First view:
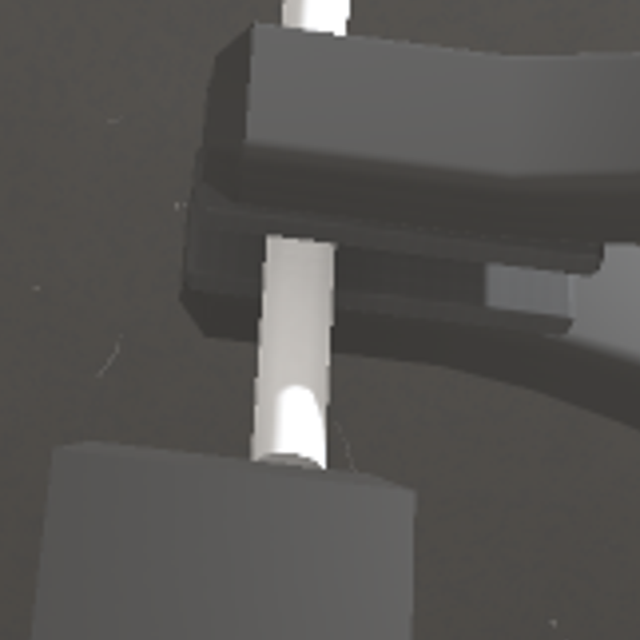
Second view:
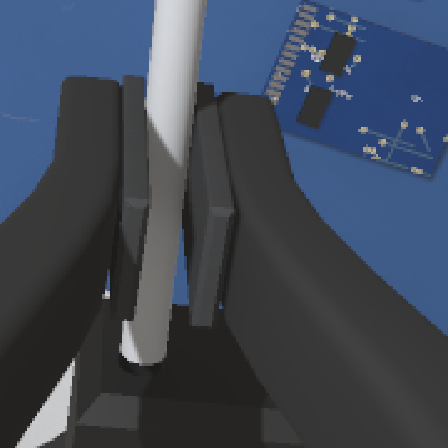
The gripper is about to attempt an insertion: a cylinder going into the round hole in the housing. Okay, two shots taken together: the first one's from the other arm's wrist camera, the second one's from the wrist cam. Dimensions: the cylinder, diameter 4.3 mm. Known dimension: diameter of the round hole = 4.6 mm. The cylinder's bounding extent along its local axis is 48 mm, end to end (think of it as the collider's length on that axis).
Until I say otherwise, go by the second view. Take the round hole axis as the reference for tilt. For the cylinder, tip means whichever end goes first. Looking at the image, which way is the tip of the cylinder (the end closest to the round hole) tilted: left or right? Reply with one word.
right

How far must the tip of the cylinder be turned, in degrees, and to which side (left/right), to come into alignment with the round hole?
2 degrees, left

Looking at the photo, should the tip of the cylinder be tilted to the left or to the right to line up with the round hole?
To the left.

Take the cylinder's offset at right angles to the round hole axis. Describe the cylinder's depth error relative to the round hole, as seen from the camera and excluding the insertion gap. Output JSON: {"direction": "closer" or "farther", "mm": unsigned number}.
{"direction": "closer", "mm": 1}

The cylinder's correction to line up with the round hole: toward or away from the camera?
Away
